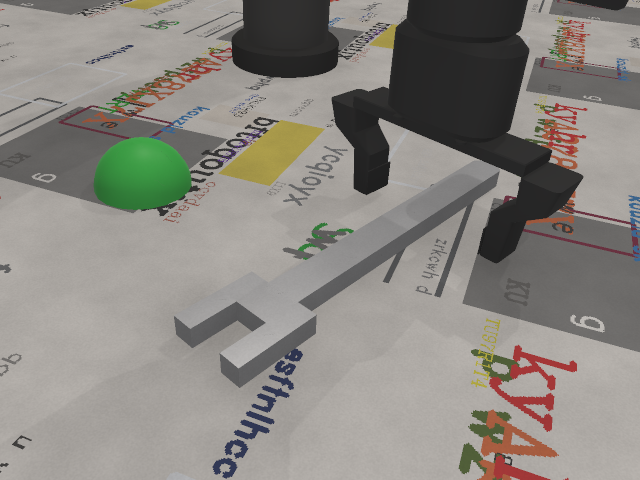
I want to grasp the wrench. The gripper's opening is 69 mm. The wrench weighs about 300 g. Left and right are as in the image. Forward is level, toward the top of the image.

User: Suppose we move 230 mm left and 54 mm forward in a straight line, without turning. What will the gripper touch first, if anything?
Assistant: The wrench
